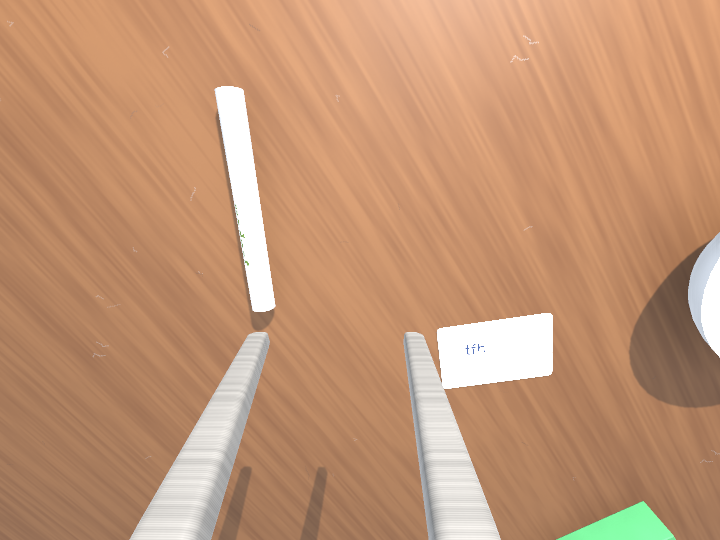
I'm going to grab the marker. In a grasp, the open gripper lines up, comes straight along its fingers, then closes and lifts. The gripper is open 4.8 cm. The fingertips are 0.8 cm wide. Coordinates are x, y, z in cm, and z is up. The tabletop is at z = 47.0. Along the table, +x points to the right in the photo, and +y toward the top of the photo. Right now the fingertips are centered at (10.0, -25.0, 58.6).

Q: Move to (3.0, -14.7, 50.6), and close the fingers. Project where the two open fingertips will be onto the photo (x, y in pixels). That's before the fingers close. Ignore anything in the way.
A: (163, 79) and (256, 79)

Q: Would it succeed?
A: No.
